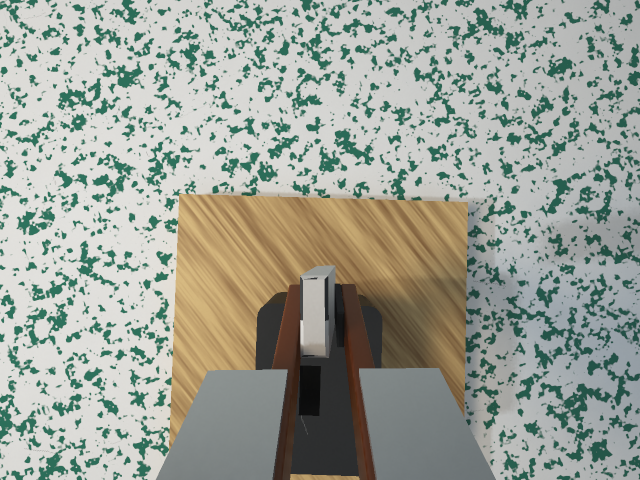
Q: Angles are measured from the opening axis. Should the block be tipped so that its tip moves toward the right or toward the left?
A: Its tip should move toward the left.
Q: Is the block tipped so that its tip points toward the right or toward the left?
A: Its tip points toward the right.
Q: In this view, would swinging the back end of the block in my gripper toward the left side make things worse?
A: Yes
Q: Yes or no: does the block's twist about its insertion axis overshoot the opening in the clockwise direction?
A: No
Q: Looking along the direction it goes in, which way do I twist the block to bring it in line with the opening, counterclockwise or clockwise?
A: Twist it 2° clockwise.
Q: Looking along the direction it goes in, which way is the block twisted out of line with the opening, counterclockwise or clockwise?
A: It's twisted 2° counterclockwise out of line.
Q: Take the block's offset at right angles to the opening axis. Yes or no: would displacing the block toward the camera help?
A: No
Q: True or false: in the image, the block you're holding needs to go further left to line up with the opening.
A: True
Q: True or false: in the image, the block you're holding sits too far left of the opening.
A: False
